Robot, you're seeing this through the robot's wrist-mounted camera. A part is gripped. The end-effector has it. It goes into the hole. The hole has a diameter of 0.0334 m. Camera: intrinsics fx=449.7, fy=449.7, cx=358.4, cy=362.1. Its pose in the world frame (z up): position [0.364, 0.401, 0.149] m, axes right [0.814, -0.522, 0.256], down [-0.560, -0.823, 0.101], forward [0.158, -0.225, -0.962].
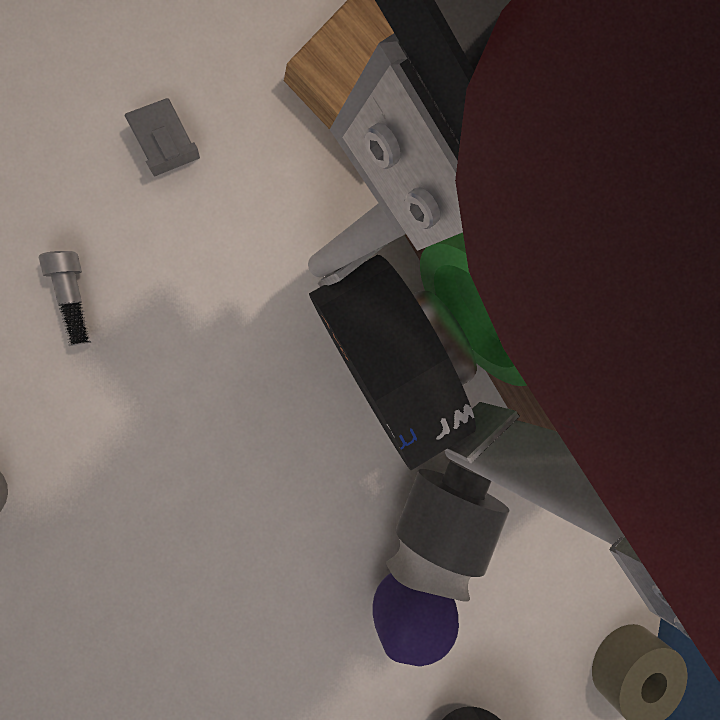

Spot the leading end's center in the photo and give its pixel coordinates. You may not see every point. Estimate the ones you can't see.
(447, 333)
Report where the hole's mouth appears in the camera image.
(473, 317)
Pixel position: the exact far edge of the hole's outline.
(455, 331)
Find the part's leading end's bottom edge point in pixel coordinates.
(473, 375)
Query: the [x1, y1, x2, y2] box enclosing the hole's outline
[433, 265, 520, 367]
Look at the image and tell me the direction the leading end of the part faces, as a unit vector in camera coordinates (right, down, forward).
[0.86, -0.50, 0.07]
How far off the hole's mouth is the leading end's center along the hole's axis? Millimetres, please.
6.2 mm
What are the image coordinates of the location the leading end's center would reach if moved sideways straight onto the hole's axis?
(456, 330)
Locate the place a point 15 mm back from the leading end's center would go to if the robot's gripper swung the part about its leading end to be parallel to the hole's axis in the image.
(406, 364)
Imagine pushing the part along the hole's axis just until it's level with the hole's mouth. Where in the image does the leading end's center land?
(464, 321)
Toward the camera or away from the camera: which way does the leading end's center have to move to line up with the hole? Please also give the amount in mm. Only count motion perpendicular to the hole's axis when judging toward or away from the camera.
6.8 mm toward
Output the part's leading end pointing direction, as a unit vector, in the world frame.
[0.99, -0.05, 0.10]
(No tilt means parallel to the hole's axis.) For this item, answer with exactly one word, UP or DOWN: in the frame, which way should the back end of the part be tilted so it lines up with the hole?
DOWN
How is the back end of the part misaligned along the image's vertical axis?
Tilted up
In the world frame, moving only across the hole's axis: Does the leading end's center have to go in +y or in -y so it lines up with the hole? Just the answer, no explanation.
+y
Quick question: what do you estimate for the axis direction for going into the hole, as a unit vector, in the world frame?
[1.00, 0.03, 0.00]
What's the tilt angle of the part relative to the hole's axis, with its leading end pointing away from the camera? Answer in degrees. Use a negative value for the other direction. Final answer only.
-4
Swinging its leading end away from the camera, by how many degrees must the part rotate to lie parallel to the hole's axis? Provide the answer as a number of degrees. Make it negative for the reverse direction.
4
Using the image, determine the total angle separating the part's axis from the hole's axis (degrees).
7
